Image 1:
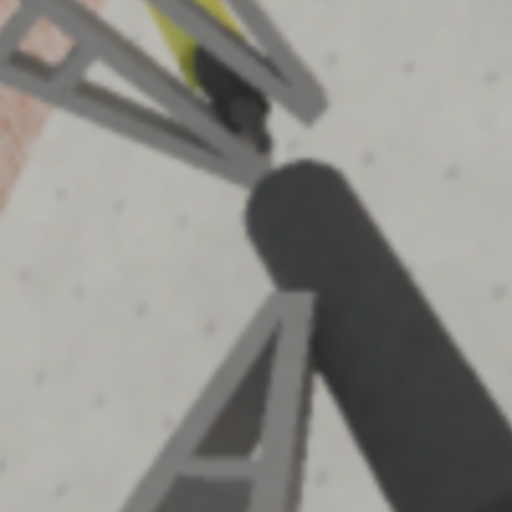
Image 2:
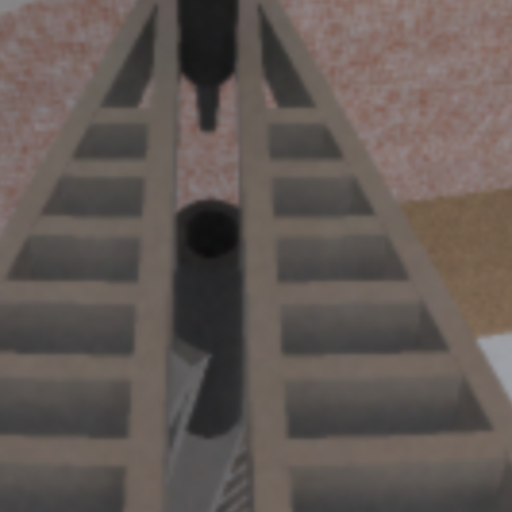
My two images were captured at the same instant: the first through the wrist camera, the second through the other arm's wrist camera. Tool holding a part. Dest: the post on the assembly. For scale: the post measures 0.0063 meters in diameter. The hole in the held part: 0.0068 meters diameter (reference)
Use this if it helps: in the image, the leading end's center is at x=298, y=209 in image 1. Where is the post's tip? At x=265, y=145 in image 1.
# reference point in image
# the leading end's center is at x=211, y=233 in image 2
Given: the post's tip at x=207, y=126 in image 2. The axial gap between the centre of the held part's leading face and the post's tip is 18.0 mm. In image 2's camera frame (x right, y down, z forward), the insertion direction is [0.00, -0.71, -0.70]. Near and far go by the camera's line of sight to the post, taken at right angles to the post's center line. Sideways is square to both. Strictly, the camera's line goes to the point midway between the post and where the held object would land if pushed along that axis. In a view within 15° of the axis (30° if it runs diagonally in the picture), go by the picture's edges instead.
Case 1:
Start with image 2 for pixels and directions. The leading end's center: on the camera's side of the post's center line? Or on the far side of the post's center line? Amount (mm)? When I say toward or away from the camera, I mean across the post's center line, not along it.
camera's side, 1.9 mm
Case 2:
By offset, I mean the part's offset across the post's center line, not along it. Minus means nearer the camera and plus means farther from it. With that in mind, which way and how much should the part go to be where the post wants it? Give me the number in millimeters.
+1.9 mm
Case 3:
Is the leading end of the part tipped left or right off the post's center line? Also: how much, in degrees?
0 degrees
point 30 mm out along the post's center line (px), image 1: x=346, y=284
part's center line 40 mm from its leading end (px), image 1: x=448, y=462
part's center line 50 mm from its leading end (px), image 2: x=208, y=405
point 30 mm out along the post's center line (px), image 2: x=207, y=273
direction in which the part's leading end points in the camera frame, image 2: [0.01, -0.69, -0.72]
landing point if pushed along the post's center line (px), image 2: x=211, y=140
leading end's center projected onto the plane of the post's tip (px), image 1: x=254, y=133
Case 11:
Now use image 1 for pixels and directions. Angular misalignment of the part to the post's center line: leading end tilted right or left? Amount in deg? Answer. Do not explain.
0 degrees
